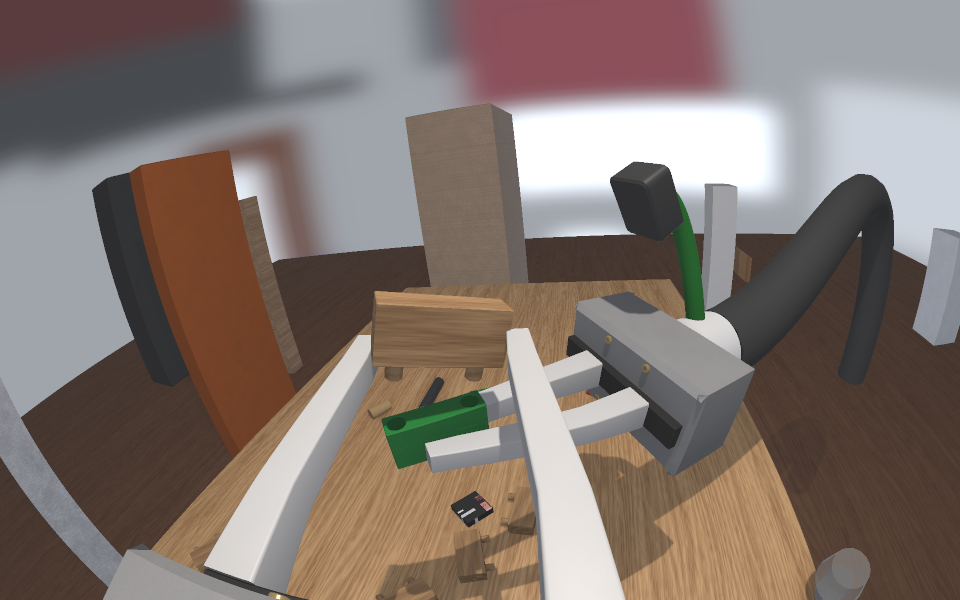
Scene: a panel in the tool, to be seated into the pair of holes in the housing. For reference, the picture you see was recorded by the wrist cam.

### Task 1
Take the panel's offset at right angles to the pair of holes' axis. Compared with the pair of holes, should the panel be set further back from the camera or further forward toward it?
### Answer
Further forward
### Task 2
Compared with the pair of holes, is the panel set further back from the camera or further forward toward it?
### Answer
Further back
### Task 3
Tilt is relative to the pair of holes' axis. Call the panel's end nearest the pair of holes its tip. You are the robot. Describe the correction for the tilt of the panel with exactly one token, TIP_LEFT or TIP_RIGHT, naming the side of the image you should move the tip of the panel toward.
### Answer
TIP_RIGHT
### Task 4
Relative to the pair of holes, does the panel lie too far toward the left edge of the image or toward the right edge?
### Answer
It lies too far toward the right edge.
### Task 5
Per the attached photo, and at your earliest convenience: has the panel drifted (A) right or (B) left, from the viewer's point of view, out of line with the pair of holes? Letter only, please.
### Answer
A
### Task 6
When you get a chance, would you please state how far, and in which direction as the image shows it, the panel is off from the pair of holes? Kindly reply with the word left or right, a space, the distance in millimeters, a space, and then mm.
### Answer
right 3.6 mm
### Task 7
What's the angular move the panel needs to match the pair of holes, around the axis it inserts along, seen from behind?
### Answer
4 degrees counterclockwise
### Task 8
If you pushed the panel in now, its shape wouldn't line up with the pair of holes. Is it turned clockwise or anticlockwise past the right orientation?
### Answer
It's turned clockwise past it.
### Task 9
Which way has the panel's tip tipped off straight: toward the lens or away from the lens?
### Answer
Toward the lens, by 7°.
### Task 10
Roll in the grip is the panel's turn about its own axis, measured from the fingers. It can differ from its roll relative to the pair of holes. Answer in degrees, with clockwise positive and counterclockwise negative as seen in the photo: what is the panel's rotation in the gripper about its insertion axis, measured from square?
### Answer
-21°
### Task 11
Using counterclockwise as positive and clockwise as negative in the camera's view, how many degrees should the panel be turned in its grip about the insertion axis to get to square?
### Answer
-21°
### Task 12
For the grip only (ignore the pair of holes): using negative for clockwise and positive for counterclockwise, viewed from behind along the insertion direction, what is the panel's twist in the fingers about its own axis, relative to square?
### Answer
21°
